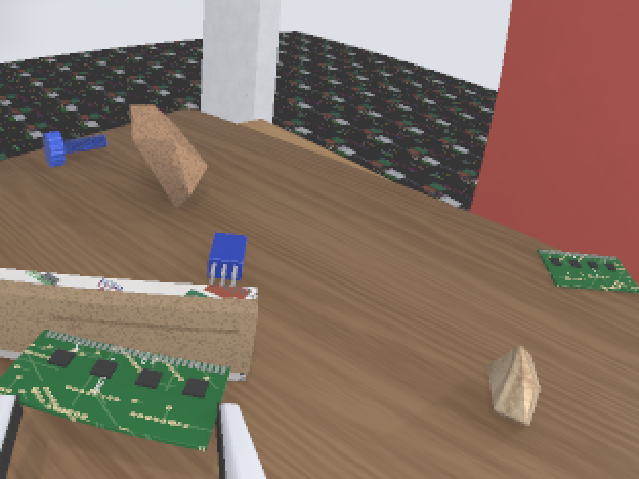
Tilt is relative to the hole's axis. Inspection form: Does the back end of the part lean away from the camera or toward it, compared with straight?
The back end leans 8° toward the camera.

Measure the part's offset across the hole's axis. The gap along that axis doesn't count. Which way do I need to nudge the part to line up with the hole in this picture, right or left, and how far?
Right, 2 mm

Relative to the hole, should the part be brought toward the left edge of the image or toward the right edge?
It should be brought toward the right edge.

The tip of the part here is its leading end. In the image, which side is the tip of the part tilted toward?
Right

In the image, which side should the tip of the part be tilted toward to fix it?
Left
